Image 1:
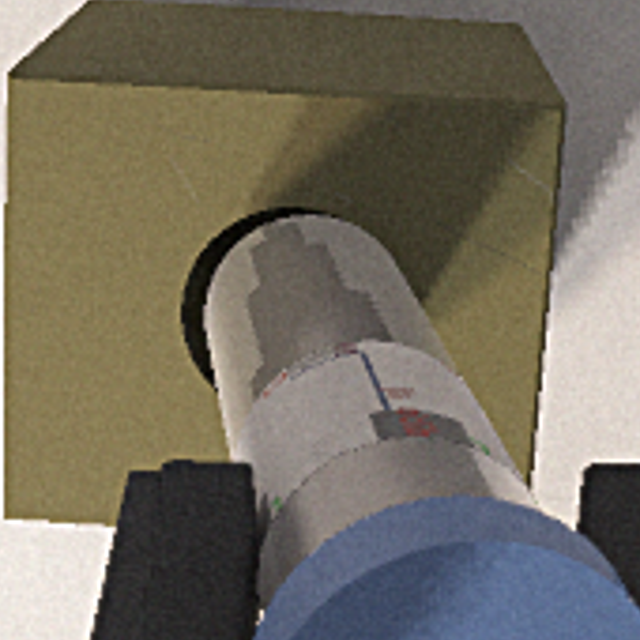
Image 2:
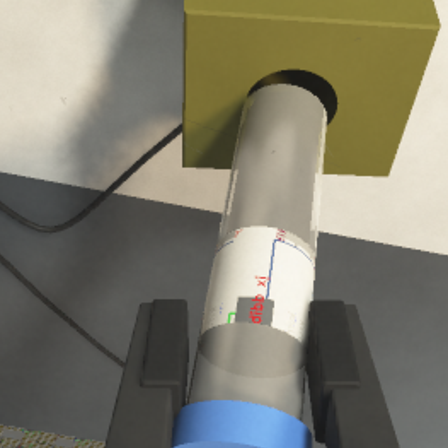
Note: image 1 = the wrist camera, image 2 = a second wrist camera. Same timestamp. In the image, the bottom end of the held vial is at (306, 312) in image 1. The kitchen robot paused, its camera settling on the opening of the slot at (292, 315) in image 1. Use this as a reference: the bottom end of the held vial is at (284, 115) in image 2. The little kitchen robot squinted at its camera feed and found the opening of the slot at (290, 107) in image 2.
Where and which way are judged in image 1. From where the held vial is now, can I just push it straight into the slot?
No. Swing the held vial's tail end 8° left, pivoting on its tip. Move the held vial 1.6 mm left and 1.3 mm away from the camera. Then guide it straight in.
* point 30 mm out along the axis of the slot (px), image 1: (281, 399)
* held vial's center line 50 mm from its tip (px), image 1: (363, 463)
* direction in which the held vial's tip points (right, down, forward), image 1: [-0.16, -0.27, 0.95]
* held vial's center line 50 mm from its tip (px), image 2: (265, 257)
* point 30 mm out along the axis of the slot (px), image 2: (296, 186)
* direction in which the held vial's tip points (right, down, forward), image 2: [0.13, -0.78, 0.61]
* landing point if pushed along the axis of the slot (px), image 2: (284, 110)
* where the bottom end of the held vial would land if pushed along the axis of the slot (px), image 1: (306, 306)
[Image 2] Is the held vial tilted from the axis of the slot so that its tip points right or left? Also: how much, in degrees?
right, 8°
